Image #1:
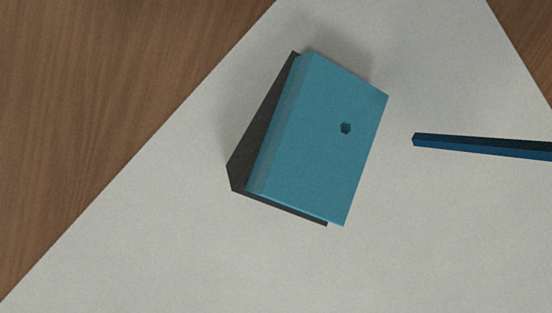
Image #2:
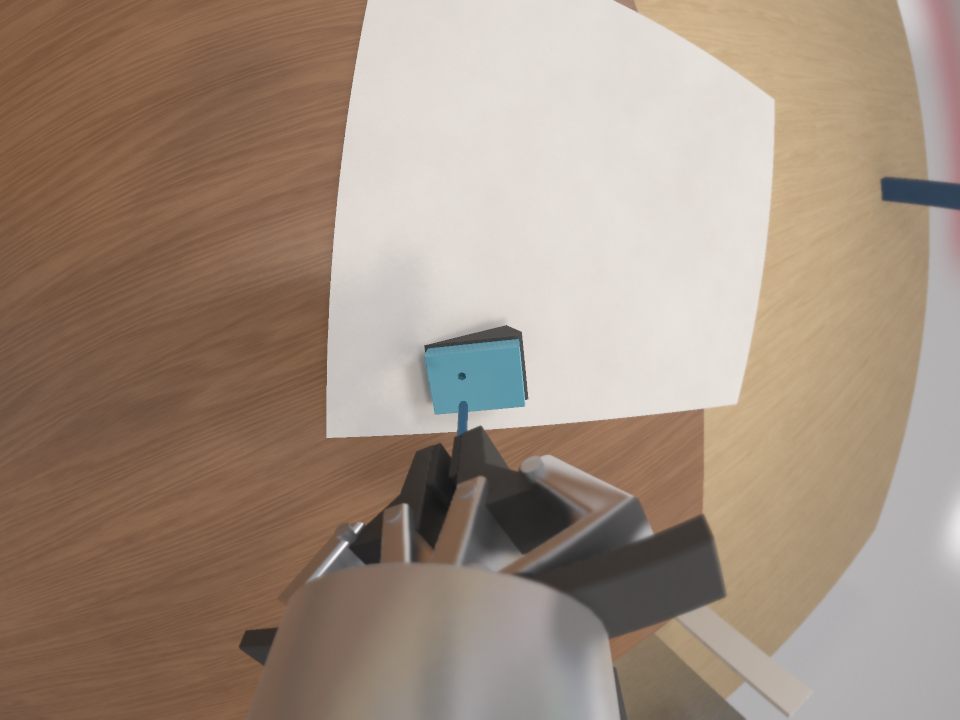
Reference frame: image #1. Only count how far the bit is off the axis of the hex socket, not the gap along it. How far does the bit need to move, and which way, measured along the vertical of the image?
2.8 mm toward the top
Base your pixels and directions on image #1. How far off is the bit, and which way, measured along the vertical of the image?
2.8 mm toward the bottom
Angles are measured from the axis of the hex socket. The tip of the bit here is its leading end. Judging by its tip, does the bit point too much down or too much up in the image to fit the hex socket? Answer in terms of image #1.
up
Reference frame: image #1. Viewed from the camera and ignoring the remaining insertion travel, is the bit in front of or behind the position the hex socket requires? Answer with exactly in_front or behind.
in_front
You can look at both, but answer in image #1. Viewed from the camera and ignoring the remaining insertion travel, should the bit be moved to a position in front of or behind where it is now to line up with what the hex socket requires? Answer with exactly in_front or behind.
behind
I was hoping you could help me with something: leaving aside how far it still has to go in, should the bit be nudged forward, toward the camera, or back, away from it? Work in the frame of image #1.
back
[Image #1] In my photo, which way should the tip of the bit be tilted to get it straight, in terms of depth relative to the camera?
Toward the camera
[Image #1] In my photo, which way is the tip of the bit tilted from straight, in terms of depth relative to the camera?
Away from the camera
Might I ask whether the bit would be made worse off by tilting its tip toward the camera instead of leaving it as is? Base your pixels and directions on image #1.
No
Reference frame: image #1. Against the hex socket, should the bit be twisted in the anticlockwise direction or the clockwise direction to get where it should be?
clockwise
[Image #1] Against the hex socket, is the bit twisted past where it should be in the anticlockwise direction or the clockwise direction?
anticlockwise
